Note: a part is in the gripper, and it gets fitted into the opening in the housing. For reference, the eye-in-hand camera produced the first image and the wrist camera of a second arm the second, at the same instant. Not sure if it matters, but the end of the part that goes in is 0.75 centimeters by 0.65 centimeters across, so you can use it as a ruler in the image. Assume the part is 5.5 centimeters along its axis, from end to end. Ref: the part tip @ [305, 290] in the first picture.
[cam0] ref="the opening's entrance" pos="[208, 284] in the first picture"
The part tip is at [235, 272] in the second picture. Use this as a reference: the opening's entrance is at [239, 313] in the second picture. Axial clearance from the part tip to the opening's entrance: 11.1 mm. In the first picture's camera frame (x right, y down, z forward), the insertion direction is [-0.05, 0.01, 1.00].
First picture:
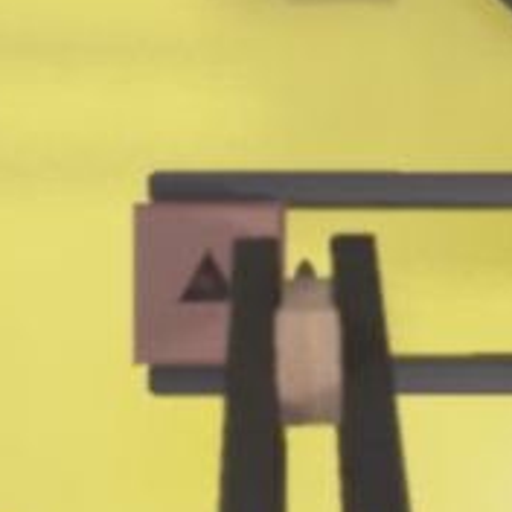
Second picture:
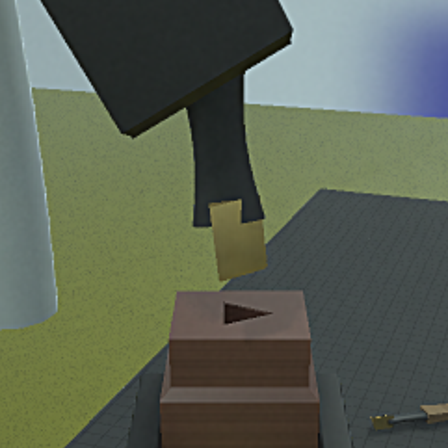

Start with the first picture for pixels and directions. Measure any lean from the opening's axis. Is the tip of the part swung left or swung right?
It's swung right.
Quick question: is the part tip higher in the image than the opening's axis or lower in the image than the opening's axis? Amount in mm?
Lower, 0.6 mm
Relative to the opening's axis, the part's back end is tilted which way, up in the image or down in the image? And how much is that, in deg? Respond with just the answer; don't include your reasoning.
Down, 6°
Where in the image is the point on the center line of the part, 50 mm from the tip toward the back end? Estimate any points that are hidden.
[308, 360]
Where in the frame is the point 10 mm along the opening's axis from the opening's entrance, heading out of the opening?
[208, 285]
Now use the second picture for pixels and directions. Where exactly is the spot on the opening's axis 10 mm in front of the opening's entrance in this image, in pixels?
[239, 249]
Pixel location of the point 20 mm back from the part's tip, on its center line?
[216, 115]
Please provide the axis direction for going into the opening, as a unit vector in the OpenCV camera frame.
[0.00, 0.88, 0.47]
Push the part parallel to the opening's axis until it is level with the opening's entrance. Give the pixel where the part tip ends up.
[235, 348]
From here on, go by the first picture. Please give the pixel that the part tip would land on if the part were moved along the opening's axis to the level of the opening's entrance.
[300, 289]
